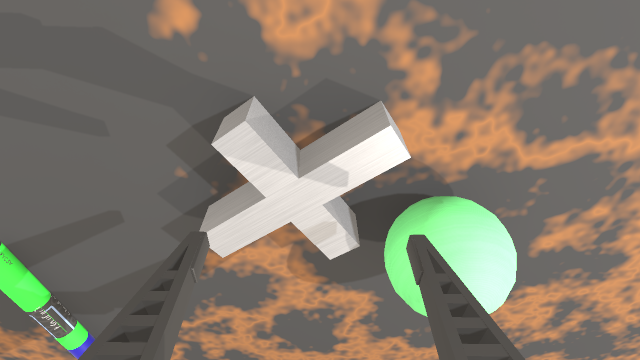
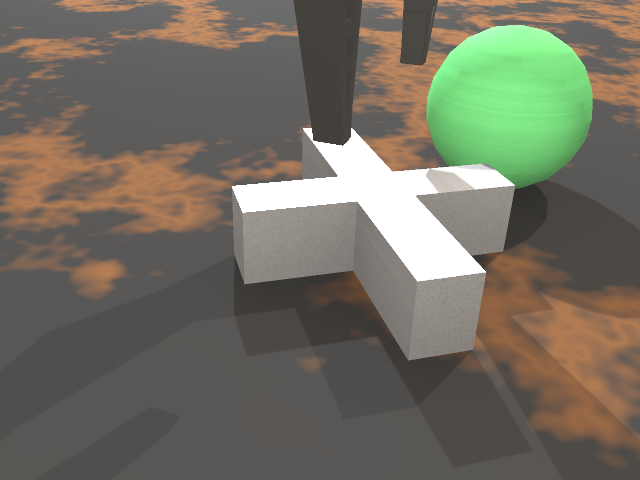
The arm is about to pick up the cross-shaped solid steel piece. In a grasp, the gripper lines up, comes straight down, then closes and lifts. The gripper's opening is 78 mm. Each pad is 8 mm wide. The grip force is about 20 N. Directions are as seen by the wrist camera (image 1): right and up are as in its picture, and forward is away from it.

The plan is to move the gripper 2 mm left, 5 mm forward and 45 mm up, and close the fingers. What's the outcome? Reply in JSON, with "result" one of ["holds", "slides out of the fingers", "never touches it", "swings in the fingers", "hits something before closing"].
{"result": "hits something before closing"}

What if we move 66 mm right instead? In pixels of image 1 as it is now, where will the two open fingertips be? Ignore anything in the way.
(378, 238) and (575, 241)

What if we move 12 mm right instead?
(239, 238) and (437, 240)

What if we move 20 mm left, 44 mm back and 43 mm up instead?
(74, 101) and (375, 108)
